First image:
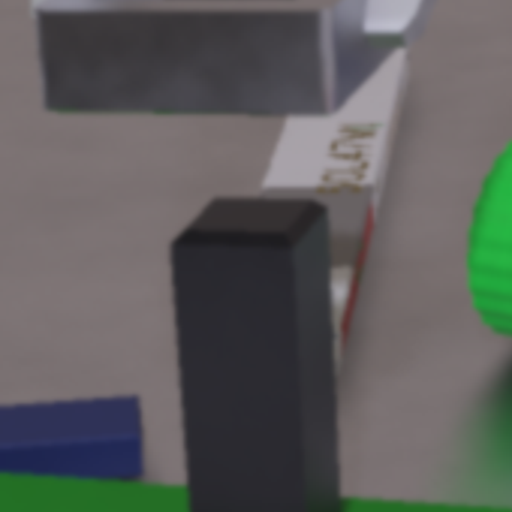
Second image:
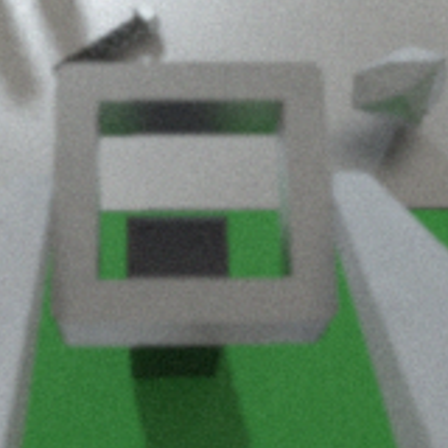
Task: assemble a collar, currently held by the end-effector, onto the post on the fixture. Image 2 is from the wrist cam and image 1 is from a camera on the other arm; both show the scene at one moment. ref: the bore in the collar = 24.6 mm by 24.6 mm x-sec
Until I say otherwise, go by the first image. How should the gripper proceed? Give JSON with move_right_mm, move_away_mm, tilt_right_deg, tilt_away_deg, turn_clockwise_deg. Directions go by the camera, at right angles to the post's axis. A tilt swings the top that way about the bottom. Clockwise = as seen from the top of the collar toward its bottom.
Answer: {"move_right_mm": 1.3, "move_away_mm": 0.1, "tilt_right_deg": 0, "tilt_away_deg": 0, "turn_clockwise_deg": 0}
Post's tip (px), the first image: (249, 214)
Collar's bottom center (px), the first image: (229, 73)
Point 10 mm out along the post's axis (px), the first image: (244, 135)
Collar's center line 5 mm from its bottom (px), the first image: (227, 32)
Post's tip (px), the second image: (178, 261)
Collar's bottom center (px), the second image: (189, 218)
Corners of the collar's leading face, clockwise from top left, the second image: (62, 101), (311, 99), (325, 343), (57, 346)
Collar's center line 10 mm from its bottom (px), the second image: (192, 192)
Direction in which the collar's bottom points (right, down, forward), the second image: [0.01, 0.33, 0.94]
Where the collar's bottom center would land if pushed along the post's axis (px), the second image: (186, 258)
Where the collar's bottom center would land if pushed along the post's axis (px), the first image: (238, 215)

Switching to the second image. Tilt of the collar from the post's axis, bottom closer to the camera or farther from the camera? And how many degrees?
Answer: 0 degrees
